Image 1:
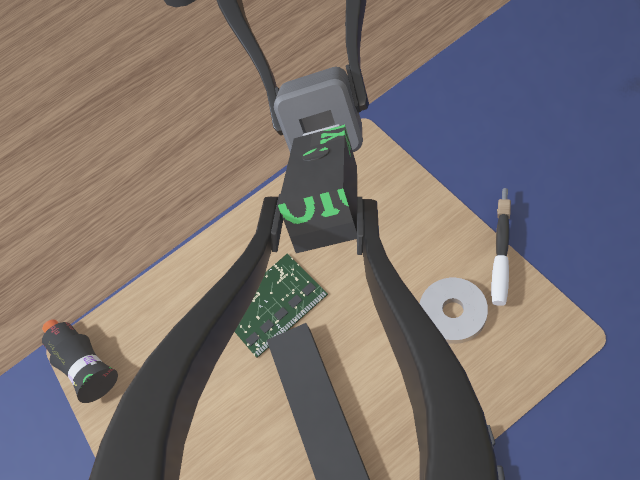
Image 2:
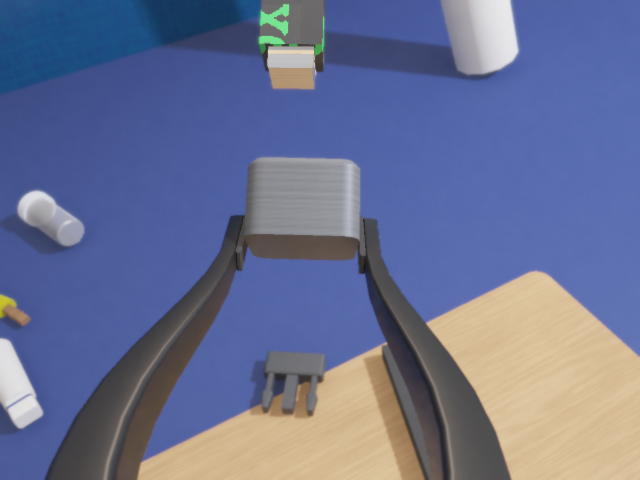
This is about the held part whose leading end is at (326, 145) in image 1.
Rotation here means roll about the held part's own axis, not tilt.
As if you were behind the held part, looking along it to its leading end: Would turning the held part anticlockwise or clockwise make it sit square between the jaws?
clockwise
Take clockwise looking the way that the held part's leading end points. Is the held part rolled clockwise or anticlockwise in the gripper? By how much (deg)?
anticlockwise, 17°
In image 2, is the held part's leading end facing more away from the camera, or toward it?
toward
